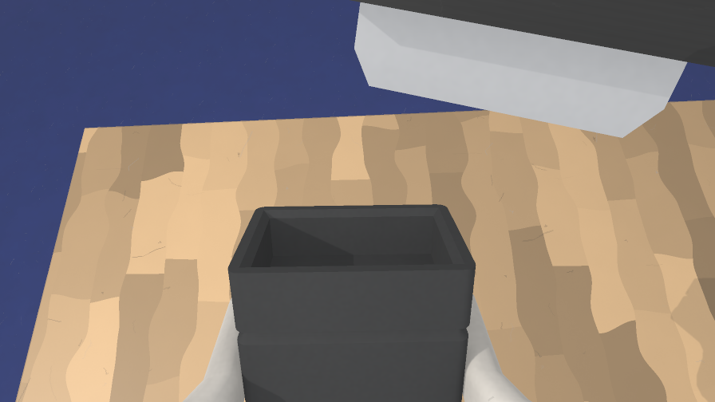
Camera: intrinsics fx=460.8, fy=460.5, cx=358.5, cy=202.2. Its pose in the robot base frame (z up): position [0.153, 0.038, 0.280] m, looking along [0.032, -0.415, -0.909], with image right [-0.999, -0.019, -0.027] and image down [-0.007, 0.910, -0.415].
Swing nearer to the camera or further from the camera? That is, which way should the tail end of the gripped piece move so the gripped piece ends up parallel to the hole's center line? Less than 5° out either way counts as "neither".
Further

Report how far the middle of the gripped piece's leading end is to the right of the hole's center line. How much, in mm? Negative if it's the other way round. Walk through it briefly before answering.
Tip at (489, 90), hole at (351, 233)
Gap along the axis ≈ 21.5 mm
Pushed straight in, it lands at (471, 276)
Its miss has a component of 119.7 px to the right
Scale that way ≈ 7.76 px/mm
Offset = 119.7 / 7.76 = 15.4 mm
So: +15.4

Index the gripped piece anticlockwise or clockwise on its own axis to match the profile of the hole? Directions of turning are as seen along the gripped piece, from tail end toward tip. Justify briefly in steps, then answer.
Across its tip, its midline runs from (382, 69) to (603, 113)
Matched to the hole, that would run from (380, 75) to (594, 105)
So it's rolled about 13° clockwise
So: Anticlockwise

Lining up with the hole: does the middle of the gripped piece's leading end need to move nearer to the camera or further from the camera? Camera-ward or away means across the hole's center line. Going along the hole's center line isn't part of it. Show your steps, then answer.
Tip at (489, 90), hole at (351, 233)
Gap along the axis ≈ 21.5 mm
Pushed straight in, it lands at (471, 276)
Its miss has a component of 36.6 px nearer to the camera
Scale that way ≈ 3.71 px/mm
Offset = 36.6 / 3.71 = 9.9 mm
So: Further

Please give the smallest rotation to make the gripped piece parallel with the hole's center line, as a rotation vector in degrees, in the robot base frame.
[8, 6, 6]

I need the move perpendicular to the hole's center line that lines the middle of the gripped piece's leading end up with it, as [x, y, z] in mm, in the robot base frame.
[14.6, -8.1, -7.5]

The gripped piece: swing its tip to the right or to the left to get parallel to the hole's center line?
Right

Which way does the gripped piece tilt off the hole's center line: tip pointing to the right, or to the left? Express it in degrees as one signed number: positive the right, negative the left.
-9
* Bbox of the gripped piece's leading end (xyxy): [368, 56, 622, 137]
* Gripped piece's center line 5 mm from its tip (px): (504, 39)
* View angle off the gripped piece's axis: 76°
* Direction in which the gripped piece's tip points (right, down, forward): [-0.14, 0.85, 0.50]
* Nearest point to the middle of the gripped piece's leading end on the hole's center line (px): (349, 76)
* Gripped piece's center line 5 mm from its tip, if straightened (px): (494, 38)
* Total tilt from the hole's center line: 12°
